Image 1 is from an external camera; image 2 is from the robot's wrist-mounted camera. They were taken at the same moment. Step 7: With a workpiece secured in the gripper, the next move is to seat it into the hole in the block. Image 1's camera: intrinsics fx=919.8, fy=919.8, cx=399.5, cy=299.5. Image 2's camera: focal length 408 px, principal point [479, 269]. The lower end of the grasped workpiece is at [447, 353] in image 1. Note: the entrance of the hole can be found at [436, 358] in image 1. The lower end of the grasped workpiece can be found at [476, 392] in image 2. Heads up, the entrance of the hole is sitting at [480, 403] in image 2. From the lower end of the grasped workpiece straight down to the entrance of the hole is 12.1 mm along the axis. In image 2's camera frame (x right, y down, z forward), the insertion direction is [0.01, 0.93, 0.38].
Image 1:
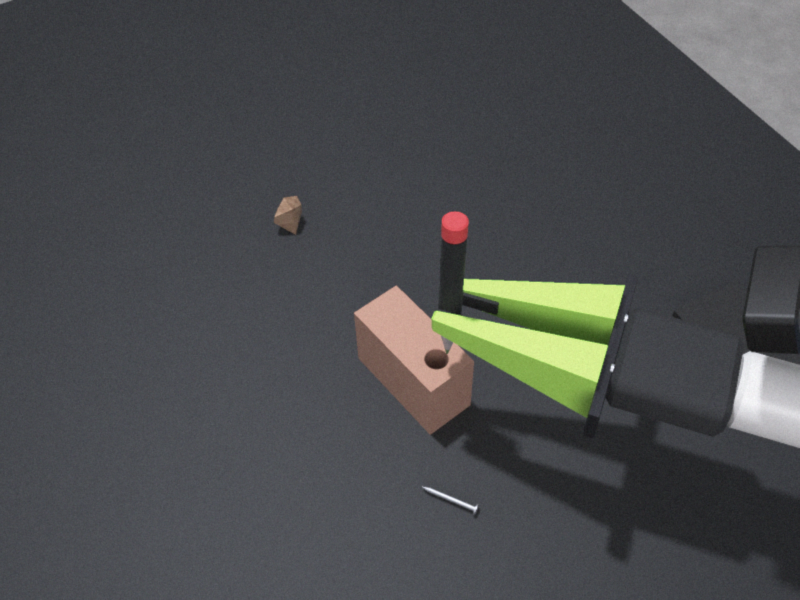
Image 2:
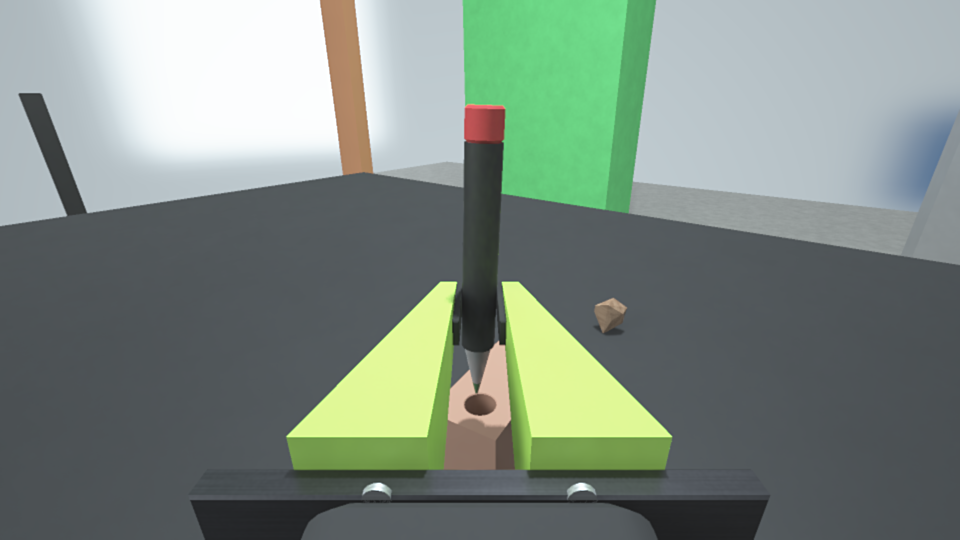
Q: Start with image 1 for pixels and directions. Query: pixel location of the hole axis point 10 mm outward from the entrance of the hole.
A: [436, 349]
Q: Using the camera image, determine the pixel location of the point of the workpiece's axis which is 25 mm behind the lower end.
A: [448, 328]
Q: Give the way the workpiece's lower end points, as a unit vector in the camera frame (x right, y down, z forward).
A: [0.00, 0.63, 0.78]
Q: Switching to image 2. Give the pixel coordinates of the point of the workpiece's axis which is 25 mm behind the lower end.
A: [478, 342]
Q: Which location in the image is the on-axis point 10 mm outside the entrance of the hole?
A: [480, 385]
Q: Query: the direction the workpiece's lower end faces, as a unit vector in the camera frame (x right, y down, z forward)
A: [-0.03, 0.93, 0.38]
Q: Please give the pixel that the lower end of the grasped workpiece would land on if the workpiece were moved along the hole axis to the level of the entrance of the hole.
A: [476, 414]
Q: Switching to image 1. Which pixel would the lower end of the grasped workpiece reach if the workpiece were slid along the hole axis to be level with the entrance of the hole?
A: [446, 364]
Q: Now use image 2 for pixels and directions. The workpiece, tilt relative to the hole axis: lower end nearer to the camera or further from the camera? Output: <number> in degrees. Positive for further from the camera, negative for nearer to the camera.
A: 0
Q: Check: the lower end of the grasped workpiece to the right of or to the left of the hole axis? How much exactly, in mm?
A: 2 mm left
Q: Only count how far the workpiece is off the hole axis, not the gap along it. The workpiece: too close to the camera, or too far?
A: Too close
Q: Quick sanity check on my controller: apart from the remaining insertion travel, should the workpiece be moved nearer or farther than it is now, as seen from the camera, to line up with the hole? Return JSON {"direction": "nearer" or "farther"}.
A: {"direction": "farther"}
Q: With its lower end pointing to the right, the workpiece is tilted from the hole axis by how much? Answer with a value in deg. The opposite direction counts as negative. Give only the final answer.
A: -2
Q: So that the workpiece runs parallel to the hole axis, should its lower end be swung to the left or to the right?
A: Right
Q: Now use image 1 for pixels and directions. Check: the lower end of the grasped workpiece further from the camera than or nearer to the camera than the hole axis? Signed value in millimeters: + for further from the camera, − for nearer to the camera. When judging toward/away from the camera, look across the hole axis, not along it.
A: -4
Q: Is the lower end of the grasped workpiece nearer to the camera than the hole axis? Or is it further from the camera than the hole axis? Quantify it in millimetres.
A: 4 mm nearer
